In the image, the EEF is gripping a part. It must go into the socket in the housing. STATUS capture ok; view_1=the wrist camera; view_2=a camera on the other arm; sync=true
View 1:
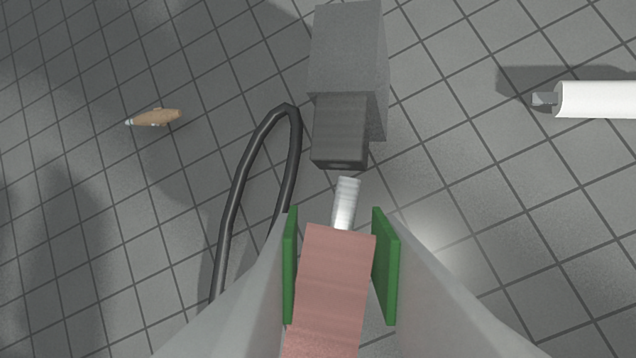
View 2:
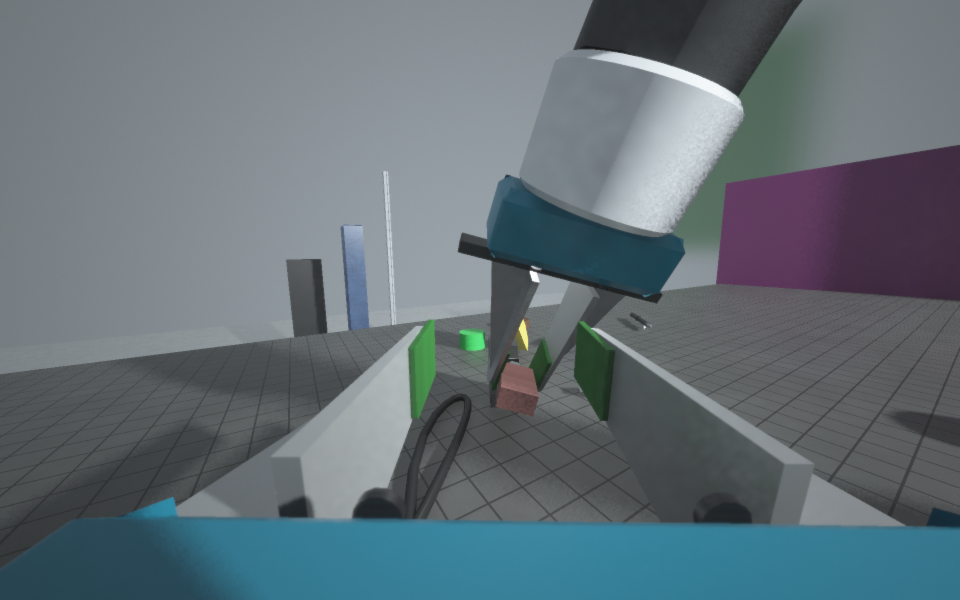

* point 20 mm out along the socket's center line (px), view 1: [333, 229]
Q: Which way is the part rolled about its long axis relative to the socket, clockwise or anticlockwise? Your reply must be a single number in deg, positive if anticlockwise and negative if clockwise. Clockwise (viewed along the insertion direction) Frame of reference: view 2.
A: -15
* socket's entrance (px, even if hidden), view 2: [507, 367]
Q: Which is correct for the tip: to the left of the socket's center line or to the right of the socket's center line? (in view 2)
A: right
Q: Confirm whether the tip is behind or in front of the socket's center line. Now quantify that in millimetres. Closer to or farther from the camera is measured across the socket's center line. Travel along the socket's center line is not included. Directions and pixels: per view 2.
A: 2 mm in front
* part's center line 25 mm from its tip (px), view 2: [515, 379]
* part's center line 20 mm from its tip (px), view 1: [337, 244]
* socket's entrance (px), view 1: [339, 165]
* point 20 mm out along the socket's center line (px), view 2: [510, 378]
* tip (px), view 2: [514, 364]
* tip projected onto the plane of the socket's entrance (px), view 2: [513, 362]
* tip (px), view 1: [349, 178]
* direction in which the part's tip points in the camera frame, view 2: [0.06, -0.15, 0.99]
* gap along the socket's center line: 5 mm
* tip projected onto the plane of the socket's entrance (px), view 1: [350, 163]
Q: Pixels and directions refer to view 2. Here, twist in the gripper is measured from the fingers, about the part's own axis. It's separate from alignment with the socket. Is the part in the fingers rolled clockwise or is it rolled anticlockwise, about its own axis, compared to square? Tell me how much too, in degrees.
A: 0 degrees
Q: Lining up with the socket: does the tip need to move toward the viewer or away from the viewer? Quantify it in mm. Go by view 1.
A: 5 mm away
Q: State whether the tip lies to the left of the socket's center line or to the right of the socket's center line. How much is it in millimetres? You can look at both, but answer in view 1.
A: 4 mm right
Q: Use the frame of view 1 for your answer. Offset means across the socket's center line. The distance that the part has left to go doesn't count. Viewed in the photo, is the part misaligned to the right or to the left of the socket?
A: Right
